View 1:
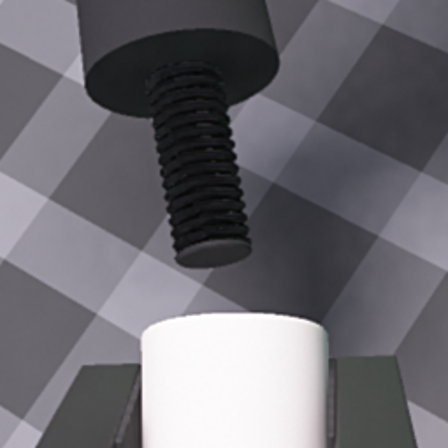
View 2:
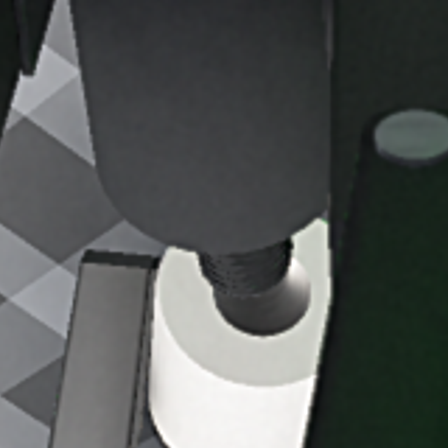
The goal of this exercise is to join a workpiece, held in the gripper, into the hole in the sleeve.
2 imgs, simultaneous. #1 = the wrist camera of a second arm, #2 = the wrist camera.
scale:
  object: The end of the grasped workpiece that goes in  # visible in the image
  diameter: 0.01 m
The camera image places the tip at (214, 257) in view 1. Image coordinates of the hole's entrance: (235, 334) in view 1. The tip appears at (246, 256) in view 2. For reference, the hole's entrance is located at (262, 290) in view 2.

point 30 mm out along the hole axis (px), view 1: (231, 101)
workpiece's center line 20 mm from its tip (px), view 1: (188, 104)
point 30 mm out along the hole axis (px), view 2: (288, 143)
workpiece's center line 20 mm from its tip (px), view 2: (230, 155)
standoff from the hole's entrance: 9.4 mm
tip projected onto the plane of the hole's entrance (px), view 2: (239, 298)
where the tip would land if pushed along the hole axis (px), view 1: (215, 332)
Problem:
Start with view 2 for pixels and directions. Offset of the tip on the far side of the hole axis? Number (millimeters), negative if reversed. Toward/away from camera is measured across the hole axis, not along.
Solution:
-1.3
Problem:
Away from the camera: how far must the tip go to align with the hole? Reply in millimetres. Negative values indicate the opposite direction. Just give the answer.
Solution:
+1.3
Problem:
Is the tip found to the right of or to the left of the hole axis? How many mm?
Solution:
2.2 mm left
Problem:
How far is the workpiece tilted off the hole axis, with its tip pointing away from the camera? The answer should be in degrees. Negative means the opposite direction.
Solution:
+1
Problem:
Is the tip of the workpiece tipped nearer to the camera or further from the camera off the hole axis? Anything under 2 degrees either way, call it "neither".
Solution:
neither
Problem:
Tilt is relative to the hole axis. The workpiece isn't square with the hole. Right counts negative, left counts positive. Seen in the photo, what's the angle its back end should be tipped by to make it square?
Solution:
-9°
